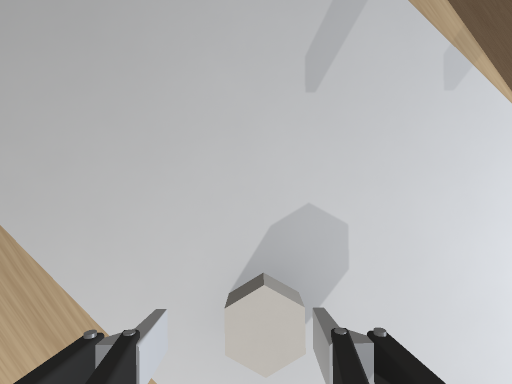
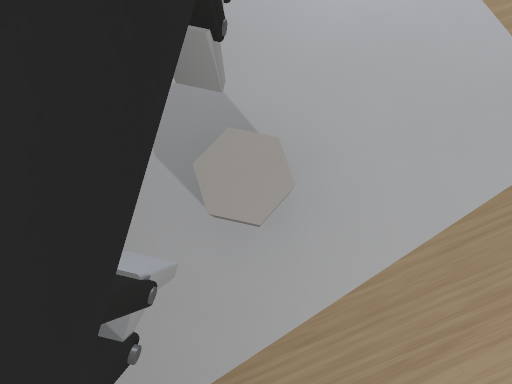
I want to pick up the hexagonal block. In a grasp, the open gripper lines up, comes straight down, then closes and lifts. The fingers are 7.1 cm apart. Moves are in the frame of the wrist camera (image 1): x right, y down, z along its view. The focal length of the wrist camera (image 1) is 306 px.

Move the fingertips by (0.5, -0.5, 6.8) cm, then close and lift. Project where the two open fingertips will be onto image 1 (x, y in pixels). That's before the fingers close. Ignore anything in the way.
(201, 279) and (301, 278)

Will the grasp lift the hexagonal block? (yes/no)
no
